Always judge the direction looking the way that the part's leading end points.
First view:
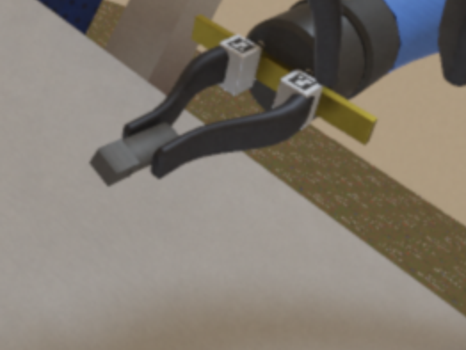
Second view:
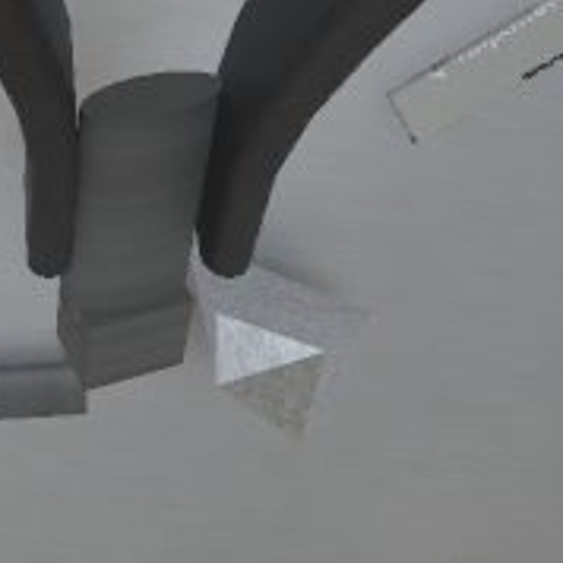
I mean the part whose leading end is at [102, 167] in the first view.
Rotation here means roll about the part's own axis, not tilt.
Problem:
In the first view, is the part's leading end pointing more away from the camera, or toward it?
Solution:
Toward
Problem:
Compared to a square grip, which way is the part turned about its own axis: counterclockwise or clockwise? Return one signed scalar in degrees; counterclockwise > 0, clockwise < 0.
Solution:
18.9
